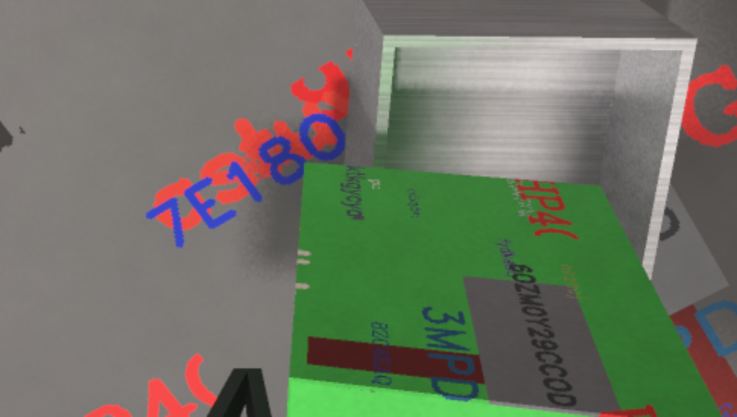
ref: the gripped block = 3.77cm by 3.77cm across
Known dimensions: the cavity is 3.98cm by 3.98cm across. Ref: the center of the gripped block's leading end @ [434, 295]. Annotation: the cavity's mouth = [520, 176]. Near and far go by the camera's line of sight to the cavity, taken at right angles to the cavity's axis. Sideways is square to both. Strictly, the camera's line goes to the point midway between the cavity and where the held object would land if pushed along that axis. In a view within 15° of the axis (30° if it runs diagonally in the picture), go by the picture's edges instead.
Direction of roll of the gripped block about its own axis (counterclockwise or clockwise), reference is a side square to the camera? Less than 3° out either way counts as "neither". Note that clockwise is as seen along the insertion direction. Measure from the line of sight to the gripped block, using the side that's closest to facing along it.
Clockwise
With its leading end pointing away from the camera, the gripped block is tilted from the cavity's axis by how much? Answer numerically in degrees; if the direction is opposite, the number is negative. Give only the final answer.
4
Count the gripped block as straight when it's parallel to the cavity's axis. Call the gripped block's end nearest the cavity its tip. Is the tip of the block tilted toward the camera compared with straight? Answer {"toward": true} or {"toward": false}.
{"toward": false}
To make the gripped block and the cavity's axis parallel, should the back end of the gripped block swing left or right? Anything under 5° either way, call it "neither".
Right
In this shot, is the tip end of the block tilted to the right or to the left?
It's tilted to the right.
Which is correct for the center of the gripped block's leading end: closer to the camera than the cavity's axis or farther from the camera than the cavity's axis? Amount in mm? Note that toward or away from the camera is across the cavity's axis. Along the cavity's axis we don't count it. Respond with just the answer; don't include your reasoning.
2.7 mm farther
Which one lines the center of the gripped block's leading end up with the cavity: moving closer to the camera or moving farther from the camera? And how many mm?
2.7 mm closer
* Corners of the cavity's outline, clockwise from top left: [394, 47], [682, 50], [636, 296], [373, 291]
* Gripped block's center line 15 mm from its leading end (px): [445, 363]
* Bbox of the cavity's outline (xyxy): [373, 47, 682, 296]
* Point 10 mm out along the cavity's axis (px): [544, 210]
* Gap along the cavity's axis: 13.1 mm
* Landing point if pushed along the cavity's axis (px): [413, 246]
